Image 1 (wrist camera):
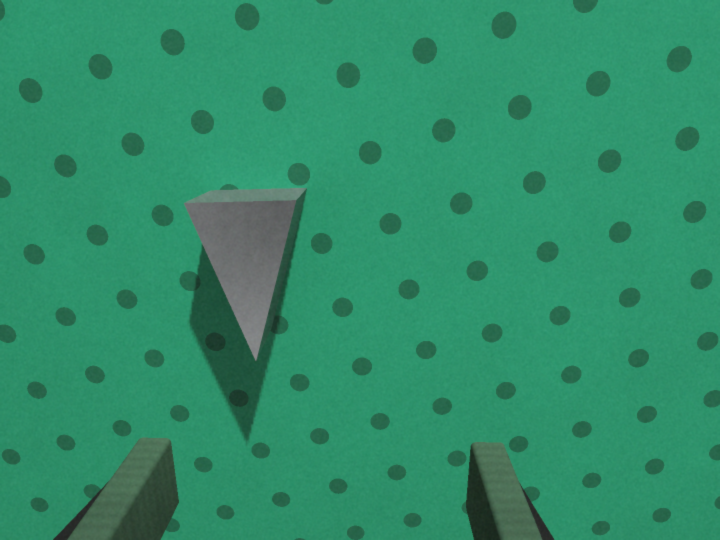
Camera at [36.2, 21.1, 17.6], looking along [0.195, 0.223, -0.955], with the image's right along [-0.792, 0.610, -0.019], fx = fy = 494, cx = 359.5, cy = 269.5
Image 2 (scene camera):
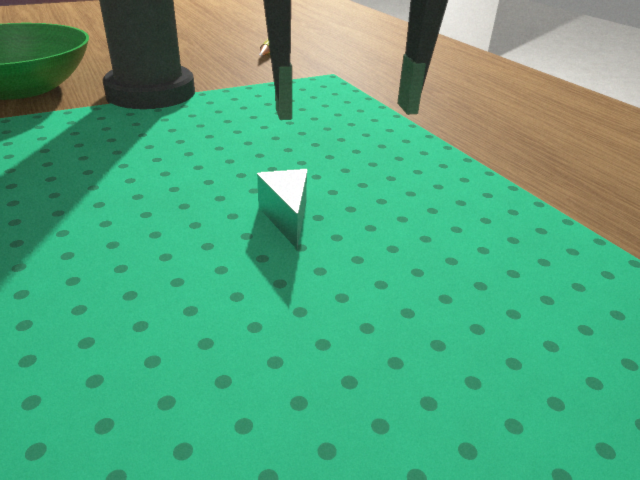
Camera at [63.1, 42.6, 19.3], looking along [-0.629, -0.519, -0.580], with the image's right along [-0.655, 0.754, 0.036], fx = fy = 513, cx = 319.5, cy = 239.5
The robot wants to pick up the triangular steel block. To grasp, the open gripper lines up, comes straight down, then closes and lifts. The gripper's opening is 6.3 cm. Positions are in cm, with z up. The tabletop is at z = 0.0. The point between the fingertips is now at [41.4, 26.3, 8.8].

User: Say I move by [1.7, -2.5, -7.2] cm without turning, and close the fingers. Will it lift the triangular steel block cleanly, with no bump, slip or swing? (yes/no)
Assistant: yes

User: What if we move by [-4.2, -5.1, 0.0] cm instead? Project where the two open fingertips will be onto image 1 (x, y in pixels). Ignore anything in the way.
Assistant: [147, 157] and [505, 158]
